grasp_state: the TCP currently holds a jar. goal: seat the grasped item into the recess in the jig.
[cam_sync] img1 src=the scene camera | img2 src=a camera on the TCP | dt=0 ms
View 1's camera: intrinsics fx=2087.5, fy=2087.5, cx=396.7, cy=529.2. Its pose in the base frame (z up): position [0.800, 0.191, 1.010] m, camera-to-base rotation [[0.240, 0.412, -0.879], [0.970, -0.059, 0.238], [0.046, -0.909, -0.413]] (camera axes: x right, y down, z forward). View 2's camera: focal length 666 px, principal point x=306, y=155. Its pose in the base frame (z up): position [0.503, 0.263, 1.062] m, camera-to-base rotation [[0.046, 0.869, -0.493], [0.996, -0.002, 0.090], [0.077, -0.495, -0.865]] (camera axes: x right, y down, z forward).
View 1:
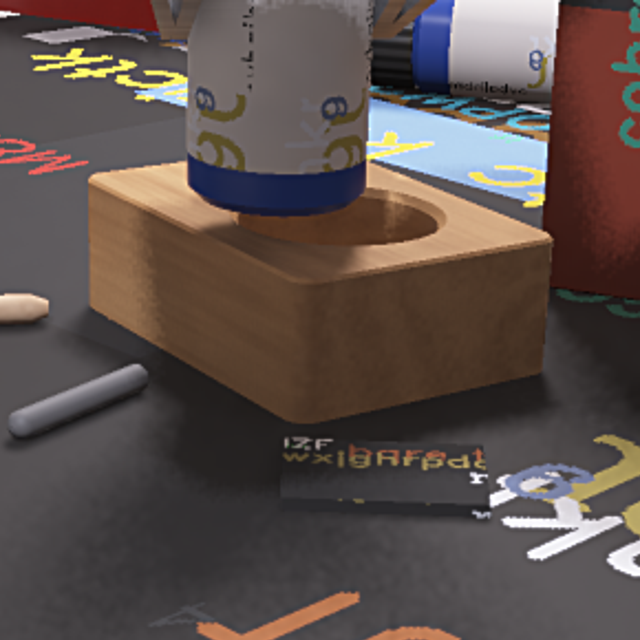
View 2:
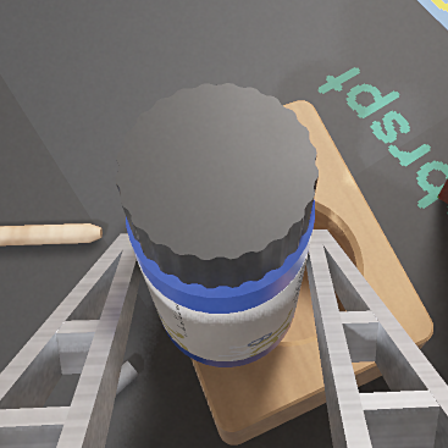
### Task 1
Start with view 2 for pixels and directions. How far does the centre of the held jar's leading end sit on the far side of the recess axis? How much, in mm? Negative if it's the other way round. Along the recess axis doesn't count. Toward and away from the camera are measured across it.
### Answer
-11.1

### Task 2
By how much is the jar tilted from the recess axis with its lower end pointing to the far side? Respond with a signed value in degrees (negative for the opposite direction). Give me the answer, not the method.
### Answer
0

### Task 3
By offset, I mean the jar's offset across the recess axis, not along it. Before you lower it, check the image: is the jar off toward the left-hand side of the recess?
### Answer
Yes

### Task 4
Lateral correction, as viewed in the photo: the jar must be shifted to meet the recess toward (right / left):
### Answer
Right
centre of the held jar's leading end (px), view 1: x=276, y=195
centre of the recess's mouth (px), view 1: x=338, y=213
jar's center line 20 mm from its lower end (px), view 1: x=279, y=78
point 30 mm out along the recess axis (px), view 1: x=344, y=45
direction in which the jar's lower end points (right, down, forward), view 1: [-0.05, 0.91, 0.41]
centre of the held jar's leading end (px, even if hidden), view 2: x=228, y=300
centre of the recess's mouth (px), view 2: x=284, y=266
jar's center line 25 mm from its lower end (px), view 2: x=225, y=261
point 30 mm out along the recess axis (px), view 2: x=292, y=215
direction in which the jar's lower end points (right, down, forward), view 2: [-0.08, 0.49, 0.87]
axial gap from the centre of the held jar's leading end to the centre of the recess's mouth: 6.6 mm
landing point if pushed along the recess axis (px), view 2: x=229, y=309
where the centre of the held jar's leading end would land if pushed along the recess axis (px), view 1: x=275, y=232
